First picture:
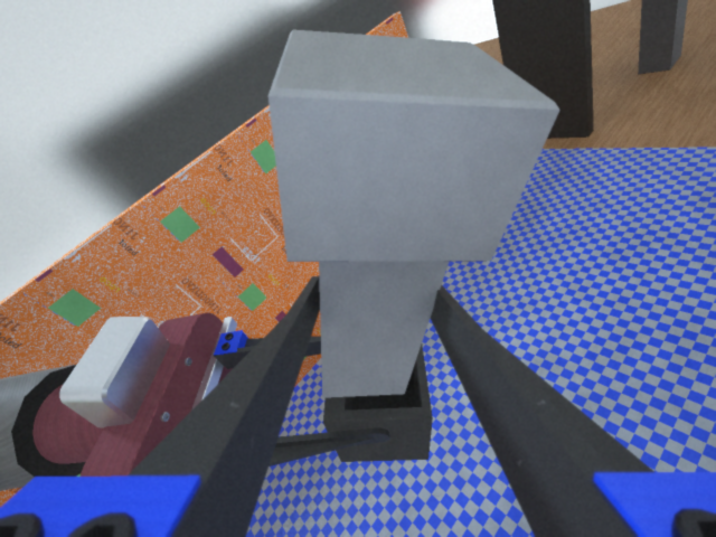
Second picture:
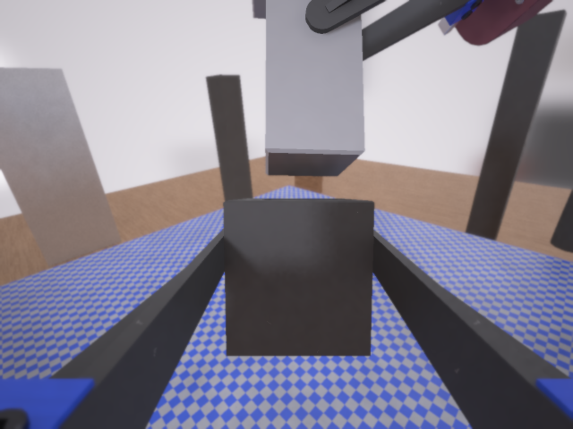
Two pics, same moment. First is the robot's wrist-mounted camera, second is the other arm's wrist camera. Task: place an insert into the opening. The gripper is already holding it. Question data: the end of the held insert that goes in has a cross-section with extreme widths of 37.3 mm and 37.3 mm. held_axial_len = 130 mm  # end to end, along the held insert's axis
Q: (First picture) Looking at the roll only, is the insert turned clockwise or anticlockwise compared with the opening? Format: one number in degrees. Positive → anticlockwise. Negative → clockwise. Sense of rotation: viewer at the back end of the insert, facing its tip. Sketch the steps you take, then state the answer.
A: Across its tip, its midline runs from (325, 362) to (395, 359)
Matched to the opening, that would run from (325, 359) to (395, 362)
So it's rolled about 5° anticlockwise
=> 5
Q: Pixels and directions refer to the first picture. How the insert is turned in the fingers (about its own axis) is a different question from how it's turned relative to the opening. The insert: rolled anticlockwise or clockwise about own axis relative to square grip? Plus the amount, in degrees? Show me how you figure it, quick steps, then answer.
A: Across its tip, its midline runs from (325, 362) to (395, 359)
Square in the fingers, that would run from (325, 359) to (395, 361)
So it's rolled about 4° anticlockwise
=> anticlockwise, 4°
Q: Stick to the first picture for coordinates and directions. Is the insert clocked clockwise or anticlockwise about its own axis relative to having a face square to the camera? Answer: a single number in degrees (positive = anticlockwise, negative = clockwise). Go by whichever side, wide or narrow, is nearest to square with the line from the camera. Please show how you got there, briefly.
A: Across its tip, its midline runs from (325, 362) to (395, 359)
Square to the camera, that would run from (325, 356) to (395, 365)
So it's rolled about 11° anticlockwise
=> 11
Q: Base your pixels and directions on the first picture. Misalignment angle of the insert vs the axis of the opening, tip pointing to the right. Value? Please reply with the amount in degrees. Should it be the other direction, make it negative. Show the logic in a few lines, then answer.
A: Tip at (360, 360)
50 mm back along its center line: (369, 292)
If it were straight, that would be at (347, 293)
The difference has a component of 21.8 px to the right
At about 2.55 px/mm, that's 21.8 / 2.55 = 8.5 mm
Its back end leans asin(8.5 / 50) = 10° that way, so its tip points to the left
=> -10
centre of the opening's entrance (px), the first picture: (381, 373)
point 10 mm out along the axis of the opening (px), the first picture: (380, 363)
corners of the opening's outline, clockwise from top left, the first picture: (347, 344), (414, 340), (422, 407), (344, 410)
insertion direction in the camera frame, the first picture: [0.10, 0.71, 0.70]
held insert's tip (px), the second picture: (308, 166)
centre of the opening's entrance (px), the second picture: (305, 199)
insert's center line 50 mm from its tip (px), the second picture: (307, 58)
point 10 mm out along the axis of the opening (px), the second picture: (305, 178)
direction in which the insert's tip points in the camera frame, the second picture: [0.00, 1.00, -0.09]
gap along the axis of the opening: 14.5 mm
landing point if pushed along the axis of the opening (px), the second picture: (308, 199)
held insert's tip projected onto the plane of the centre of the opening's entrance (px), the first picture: (363, 375)
